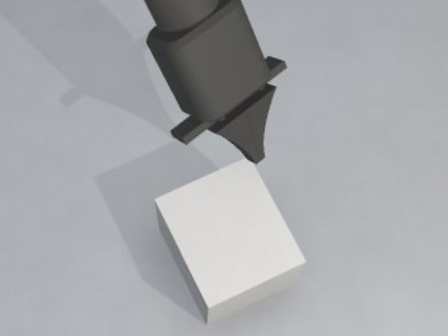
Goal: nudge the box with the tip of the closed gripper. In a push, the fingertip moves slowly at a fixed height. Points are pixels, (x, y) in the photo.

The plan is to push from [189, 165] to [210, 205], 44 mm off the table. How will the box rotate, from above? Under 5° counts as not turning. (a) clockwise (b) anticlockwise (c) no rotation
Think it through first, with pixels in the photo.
In the photo, it goes mostly down.
The center of mass is at [227, 244].
The push's line passes through the center of mass.
Pushing down, through the center of mass, slides it with almost no turn.
Answer: c
